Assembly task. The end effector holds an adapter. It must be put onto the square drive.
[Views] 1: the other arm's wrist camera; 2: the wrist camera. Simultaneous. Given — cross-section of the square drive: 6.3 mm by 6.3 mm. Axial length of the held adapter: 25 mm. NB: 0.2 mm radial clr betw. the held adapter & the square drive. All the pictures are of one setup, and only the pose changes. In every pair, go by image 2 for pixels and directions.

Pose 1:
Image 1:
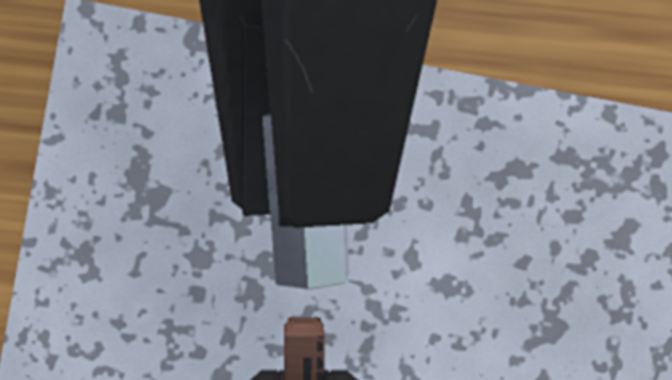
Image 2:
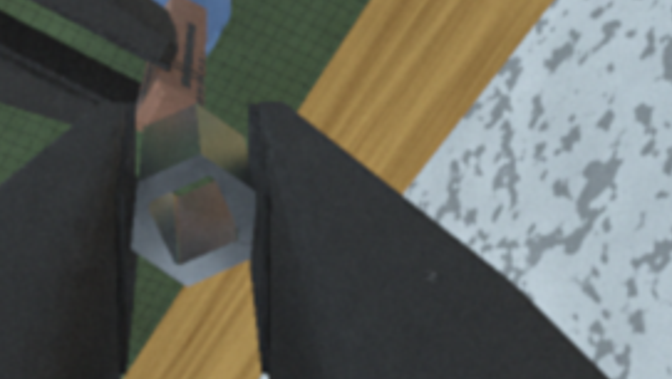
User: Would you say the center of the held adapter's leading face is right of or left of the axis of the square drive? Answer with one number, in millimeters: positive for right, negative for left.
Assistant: 3.0
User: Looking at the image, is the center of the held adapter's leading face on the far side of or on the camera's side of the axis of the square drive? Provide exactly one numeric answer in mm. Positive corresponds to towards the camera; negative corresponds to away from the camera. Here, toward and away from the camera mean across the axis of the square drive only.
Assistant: -2.8
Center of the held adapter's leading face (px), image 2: [190, 159]
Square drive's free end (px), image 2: [167, 119]
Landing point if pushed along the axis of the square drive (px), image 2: [191, 145]

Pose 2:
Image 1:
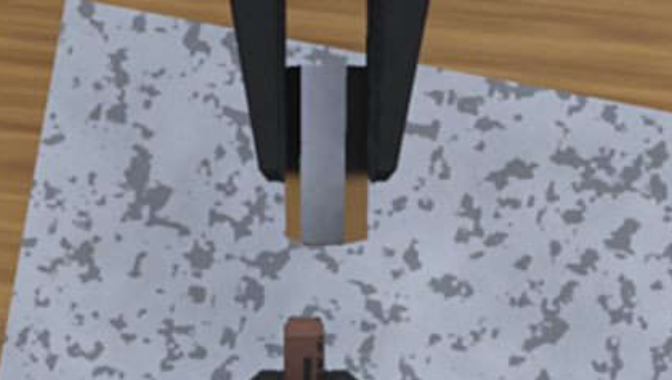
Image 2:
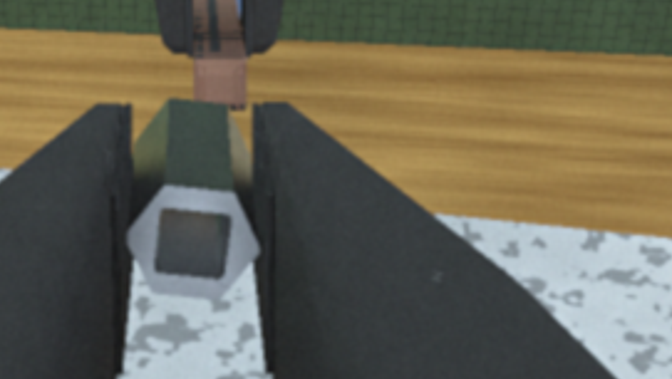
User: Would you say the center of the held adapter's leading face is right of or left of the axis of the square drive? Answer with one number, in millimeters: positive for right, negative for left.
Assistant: -3.5
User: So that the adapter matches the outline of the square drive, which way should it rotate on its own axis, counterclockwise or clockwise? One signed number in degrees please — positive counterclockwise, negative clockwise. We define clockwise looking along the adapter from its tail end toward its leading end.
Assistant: 7
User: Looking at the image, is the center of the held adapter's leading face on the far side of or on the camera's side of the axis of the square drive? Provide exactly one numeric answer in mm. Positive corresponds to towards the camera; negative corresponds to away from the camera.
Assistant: -3.2
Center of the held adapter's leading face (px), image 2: [192, 146]
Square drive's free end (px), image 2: [220, 88]
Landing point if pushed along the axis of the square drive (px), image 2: [192, 116]

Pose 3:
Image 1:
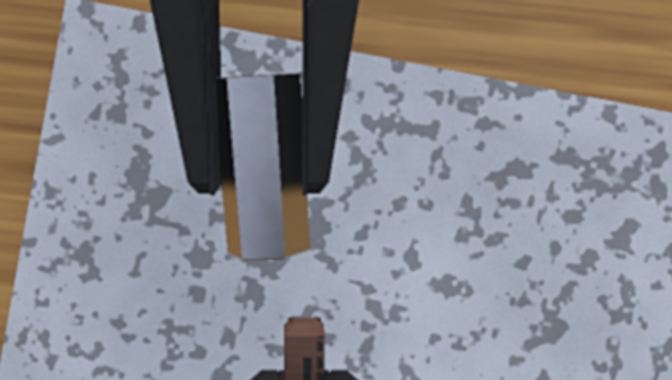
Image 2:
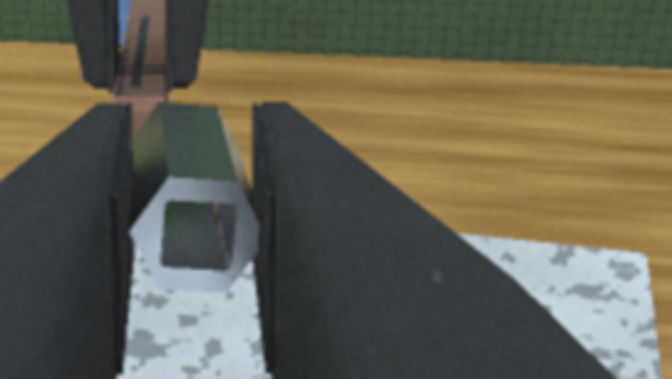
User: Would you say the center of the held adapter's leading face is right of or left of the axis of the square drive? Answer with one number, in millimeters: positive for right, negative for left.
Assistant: 5.3
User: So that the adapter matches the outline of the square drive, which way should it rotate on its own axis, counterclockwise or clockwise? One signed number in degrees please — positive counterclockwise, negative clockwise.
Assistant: 5
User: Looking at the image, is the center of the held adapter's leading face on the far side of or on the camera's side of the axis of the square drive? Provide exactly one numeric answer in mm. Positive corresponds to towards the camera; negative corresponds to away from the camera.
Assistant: 0.7
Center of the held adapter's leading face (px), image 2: [183, 151]
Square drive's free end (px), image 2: [138, 125]
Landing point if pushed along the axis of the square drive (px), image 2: [183, 123]

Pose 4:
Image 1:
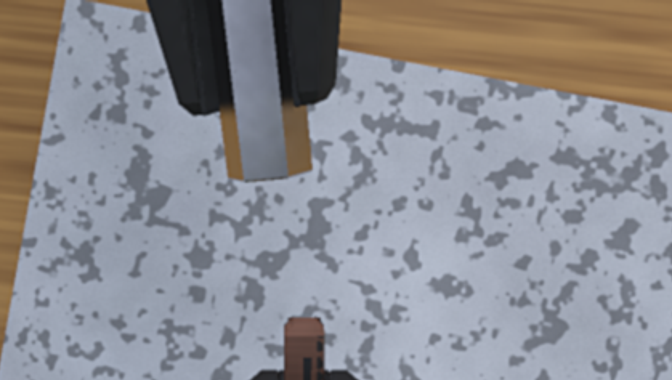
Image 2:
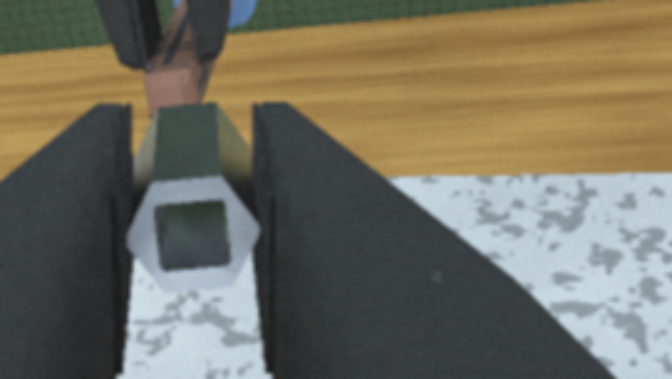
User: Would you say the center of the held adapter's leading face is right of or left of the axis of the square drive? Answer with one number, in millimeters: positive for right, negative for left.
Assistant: 4.5
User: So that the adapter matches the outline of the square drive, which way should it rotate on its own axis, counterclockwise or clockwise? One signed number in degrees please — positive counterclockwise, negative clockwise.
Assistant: 4
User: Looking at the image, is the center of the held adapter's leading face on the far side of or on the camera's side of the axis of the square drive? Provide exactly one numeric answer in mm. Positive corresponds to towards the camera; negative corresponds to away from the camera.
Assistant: 2.2
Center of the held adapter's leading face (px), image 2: [192, 151]
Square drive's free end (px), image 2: [169, 98]
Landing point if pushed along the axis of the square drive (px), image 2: [208, 94]

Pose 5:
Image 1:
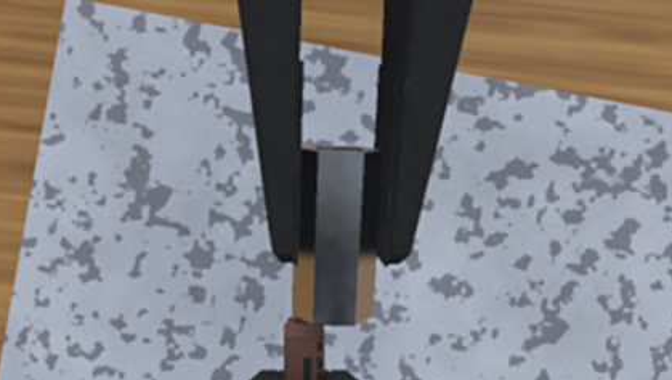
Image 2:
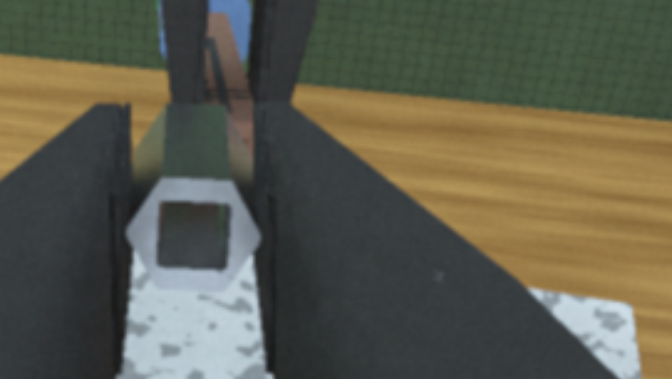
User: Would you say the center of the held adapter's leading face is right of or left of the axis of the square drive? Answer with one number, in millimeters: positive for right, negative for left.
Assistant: -4.2
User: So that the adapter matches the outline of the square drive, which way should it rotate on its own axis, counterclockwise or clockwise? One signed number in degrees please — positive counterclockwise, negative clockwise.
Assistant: 0
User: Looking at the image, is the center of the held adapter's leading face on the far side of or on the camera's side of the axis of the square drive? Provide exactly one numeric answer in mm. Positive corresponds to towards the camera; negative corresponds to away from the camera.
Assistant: 1.2
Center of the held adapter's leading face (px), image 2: [192, 151]
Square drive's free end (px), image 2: [232, 153]
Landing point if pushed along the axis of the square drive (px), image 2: [192, 149]
